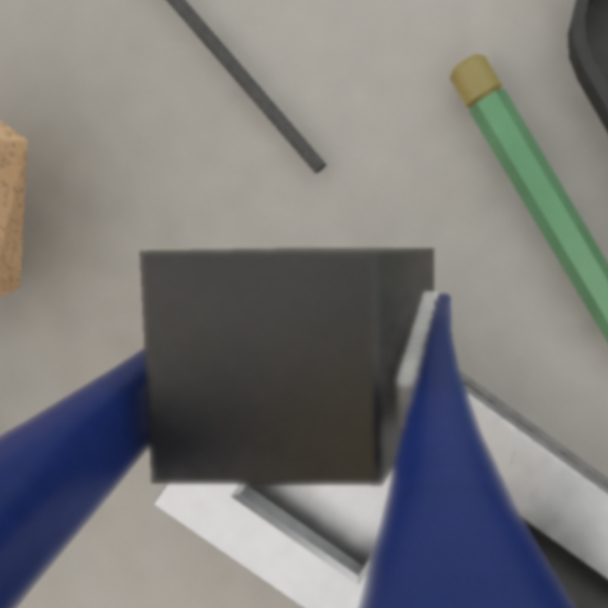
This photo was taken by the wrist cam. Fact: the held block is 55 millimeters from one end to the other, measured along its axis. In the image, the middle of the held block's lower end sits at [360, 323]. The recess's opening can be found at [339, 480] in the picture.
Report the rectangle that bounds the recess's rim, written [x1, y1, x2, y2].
[237, 379, 441, 578]
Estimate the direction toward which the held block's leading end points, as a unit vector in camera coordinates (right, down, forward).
[0.02, -0.11, 0.99]
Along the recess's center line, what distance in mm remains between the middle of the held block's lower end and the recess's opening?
11.9 mm
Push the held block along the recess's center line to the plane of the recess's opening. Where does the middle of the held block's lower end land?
[371, 317]
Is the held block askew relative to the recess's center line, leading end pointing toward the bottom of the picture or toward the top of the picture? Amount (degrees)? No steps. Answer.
Down, 0.9°
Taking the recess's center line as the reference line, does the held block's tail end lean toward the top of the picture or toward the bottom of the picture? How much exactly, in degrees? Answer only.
Up, 0.9°
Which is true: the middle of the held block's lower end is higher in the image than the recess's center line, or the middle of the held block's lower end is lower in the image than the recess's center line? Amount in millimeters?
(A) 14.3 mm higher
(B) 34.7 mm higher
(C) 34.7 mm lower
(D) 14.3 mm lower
B
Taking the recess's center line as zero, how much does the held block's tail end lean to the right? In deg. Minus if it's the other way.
-1.0
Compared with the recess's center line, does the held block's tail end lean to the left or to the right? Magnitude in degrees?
Left, 1.0°
